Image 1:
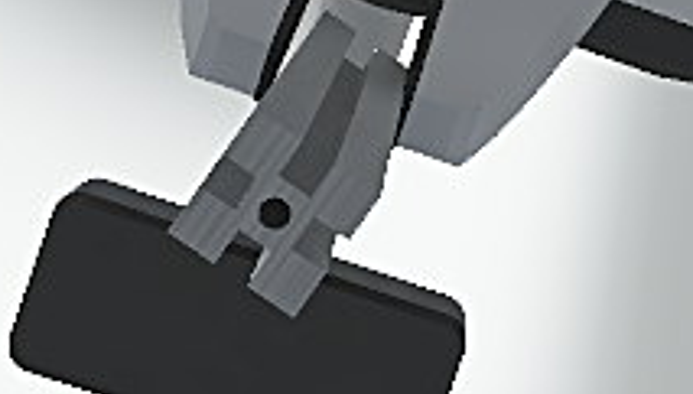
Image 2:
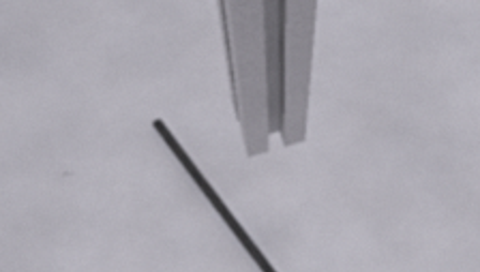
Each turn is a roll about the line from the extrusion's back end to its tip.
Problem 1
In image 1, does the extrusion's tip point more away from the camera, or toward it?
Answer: toward
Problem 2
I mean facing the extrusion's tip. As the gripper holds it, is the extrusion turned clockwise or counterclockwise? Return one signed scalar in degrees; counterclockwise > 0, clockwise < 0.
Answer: -16
